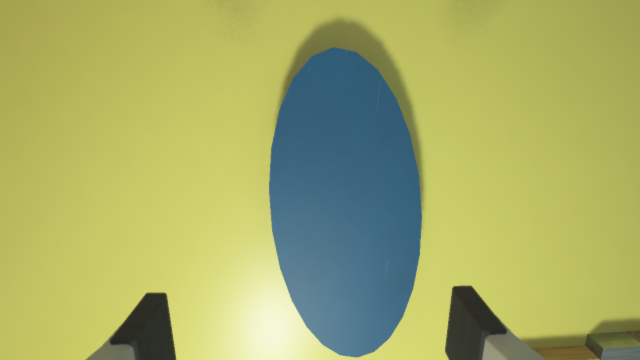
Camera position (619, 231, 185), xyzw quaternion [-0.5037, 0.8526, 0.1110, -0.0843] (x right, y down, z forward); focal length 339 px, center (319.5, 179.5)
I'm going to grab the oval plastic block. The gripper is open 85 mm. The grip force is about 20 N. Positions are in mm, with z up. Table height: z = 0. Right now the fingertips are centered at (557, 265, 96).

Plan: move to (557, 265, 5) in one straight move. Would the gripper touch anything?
Yes.

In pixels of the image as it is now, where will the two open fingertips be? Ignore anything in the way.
(235, 214) and (384, 212)

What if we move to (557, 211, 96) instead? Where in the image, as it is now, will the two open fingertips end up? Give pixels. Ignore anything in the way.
(328, 247) and (616, 242)

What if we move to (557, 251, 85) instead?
(221, 284) and (472, 279)

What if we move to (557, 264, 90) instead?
(182, 311) and (442, 305)
